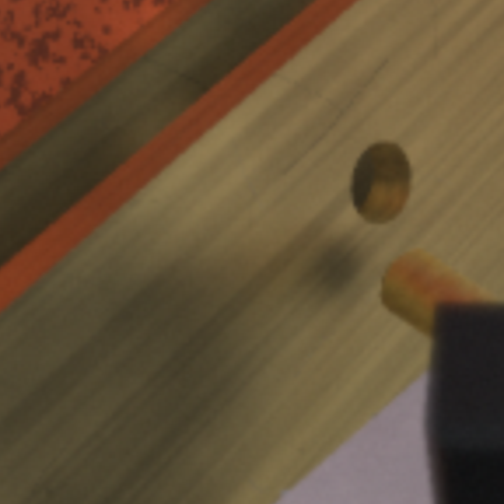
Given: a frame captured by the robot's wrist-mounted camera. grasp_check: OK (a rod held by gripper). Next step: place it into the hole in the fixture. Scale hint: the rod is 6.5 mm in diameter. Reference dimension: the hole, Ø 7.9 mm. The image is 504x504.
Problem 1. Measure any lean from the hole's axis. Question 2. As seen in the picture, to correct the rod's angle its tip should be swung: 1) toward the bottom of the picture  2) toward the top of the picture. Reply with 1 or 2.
1
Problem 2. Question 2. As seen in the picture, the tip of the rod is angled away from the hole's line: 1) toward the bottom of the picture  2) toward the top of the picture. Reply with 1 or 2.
2
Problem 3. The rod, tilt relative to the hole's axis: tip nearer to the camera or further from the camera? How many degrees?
Nearer, 7°
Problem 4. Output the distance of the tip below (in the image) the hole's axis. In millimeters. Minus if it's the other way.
+8
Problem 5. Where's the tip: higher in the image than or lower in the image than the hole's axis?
Lower
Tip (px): (397, 274)
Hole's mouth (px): (381, 183)
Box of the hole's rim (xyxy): [350, 140, 411, 224]
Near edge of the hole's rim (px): (352, 175)
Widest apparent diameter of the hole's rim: 84 px
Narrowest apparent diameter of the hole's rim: 60 px
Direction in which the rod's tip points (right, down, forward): [-0.75, -0.48, 0.46]
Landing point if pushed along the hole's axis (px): (370, 267)
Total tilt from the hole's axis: 19°
